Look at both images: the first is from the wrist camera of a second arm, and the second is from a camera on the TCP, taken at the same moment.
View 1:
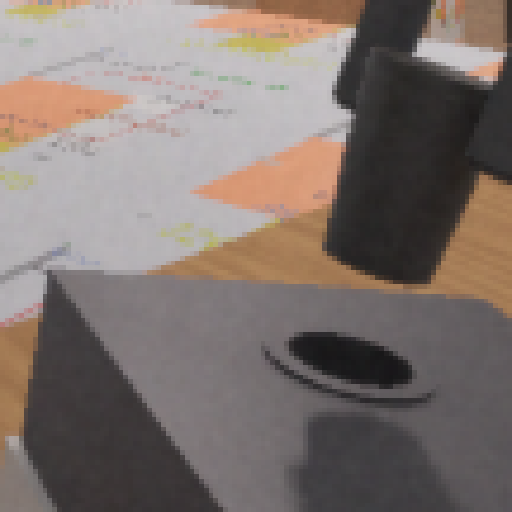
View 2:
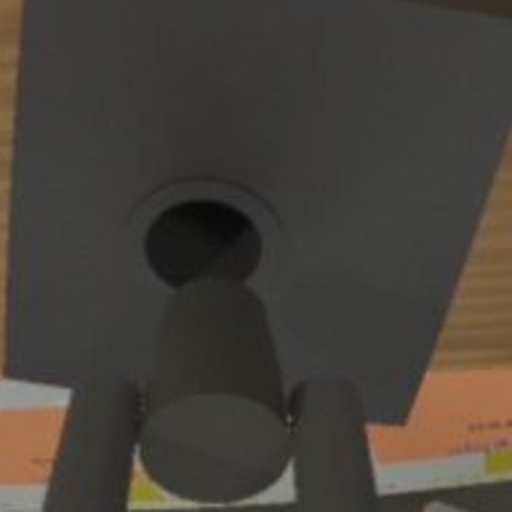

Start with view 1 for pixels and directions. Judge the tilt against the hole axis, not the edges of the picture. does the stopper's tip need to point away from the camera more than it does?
yes

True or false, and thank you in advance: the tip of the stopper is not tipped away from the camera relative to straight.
True

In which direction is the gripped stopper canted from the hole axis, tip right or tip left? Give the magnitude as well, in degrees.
3° left

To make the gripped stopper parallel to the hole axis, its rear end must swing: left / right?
left

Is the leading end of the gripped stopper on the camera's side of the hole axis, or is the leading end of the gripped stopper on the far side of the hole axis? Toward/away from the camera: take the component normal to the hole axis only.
camera's side

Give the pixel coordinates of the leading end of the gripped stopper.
x=376, y=264

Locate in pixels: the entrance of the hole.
x=351, y=358

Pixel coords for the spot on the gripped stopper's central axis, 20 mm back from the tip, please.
x=414, y=153

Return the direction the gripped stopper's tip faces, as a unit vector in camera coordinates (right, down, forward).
[-0.29, 0.90, 0.34]

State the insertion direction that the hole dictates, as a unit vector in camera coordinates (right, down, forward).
[-0.23, 0.90, 0.37]

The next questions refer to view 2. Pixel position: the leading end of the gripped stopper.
x=214, y=320

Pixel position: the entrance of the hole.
x=203, y=248

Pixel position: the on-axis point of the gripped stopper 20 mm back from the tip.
x=214, y=391

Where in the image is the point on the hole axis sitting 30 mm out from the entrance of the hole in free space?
x=198, y=350

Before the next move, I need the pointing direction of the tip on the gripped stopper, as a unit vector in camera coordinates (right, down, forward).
[-0.03, -0.41, 0.91]

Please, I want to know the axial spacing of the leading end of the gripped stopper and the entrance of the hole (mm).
19

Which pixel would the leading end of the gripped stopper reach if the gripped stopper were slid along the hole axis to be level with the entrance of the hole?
x=216, y=259

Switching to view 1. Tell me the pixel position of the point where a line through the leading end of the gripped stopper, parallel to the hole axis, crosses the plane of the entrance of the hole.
x=349, y=365
